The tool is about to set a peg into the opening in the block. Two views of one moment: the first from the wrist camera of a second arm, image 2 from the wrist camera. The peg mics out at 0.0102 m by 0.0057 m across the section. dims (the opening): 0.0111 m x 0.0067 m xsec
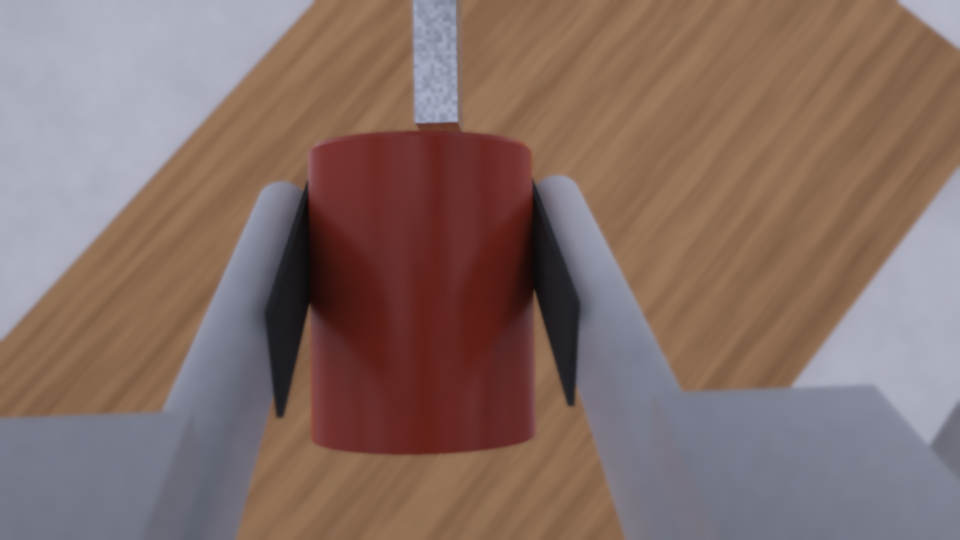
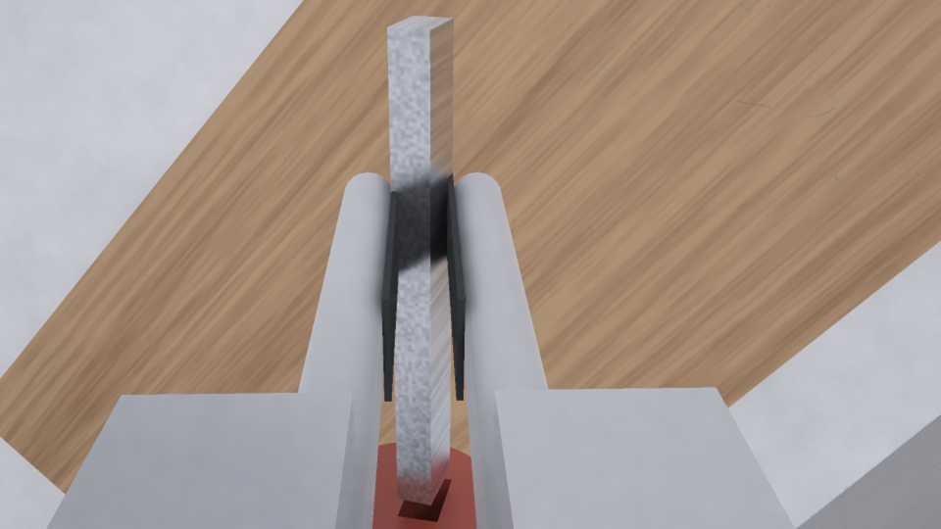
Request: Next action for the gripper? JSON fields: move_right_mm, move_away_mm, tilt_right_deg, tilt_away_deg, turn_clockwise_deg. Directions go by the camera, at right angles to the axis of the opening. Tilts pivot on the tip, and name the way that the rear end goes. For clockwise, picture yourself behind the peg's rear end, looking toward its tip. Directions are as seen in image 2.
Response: {"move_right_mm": 0.2, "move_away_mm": -0.4, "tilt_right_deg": 0, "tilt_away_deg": 0, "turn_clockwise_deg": -5}

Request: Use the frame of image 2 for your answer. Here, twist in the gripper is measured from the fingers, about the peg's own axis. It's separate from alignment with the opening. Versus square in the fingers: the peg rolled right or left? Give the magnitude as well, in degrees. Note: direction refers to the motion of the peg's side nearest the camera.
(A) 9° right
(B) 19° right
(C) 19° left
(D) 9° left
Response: C
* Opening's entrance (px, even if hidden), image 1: [442, 148]
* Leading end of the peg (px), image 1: [440, 129]
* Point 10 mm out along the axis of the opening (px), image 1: [441, 76]
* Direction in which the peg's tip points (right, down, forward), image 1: [0.02, 1.00, -0.02]
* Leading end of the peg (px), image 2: [424, 482]
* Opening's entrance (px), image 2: [425, 497]
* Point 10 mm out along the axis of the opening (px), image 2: [425, 448]
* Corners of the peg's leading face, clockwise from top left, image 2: [418, 461], [449, 467], [431, 505], [397, 498]
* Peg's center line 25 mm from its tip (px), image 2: [423, 352]
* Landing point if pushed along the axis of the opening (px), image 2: [424, 495]
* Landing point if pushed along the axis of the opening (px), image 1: [440, 148]
